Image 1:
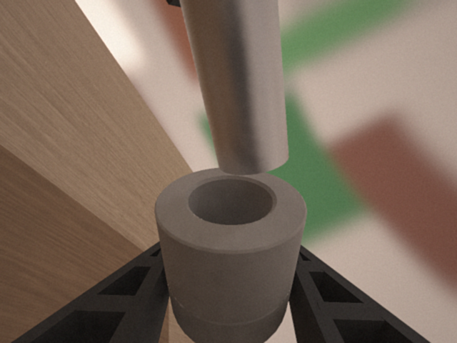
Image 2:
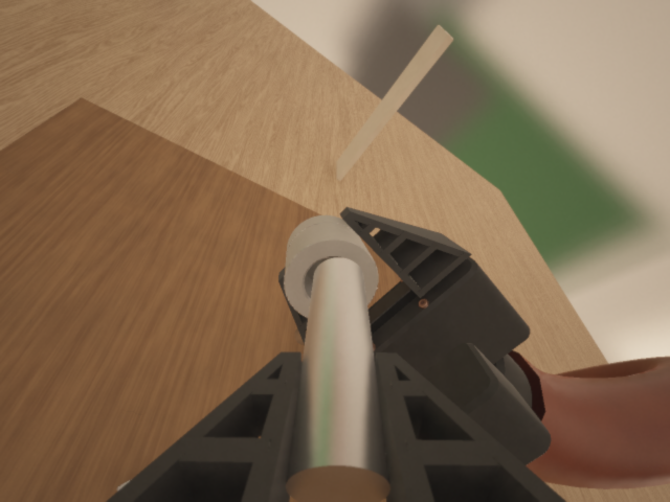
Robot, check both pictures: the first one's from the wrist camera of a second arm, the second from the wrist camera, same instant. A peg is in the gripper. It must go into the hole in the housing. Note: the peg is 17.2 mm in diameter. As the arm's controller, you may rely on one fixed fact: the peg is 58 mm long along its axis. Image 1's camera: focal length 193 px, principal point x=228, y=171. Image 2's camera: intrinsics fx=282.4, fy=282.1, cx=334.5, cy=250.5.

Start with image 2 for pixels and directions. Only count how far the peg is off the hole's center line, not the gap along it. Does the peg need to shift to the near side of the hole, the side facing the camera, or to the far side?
far
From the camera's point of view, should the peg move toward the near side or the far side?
Toward the far side.
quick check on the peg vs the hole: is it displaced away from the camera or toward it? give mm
toward the camera, 5.9 mm
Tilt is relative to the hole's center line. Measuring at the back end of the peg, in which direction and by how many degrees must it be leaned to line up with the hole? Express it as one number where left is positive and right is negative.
-9.6°
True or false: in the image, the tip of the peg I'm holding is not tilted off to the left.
True
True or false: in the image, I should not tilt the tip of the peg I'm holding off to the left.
False
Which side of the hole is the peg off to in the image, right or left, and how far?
Right, 2.7 mm
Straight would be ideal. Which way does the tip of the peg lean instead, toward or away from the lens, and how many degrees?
Toward the lens, 6.5°
